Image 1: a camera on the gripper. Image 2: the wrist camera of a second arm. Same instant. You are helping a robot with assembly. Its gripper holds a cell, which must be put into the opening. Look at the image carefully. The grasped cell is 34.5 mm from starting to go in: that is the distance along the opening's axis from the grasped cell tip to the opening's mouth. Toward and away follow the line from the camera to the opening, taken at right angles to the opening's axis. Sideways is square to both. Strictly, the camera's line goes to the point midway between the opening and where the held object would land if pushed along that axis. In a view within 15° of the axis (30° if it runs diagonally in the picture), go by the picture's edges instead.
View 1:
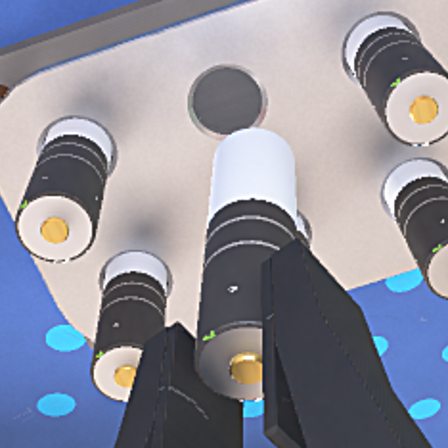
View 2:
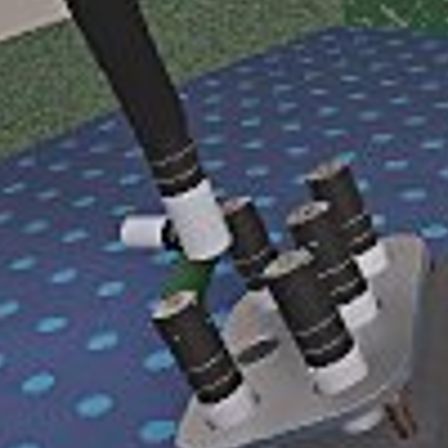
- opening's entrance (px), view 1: (227, 103)
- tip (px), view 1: (254, 162)
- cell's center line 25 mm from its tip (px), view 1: (251, 248)
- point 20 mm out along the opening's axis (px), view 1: (232, 137)
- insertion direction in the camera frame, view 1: [-0.09, -0.46, 0.88]
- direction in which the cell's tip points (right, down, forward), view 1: [0.00, -0.59, 0.81]
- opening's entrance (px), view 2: (256, 349)
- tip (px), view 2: (209, 247)
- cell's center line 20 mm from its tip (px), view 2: (185, 189)
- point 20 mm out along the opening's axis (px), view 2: (227, 294)
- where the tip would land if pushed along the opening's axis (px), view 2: (258, 343)
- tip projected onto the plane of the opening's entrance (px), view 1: (242, 99)
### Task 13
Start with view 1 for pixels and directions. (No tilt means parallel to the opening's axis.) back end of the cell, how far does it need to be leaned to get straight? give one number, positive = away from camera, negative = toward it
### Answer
-8°
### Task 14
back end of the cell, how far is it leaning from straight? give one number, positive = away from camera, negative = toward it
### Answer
+8°
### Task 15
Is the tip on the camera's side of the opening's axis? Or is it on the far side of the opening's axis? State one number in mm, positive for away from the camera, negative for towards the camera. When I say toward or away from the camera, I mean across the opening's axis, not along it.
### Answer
-0.4
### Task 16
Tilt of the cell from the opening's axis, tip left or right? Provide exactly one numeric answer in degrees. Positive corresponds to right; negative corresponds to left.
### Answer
6
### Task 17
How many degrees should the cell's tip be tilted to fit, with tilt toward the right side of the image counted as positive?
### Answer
-6°
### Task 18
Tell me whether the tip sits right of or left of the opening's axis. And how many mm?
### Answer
3.3 mm right
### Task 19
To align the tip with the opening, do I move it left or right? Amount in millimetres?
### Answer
3.3 mm left
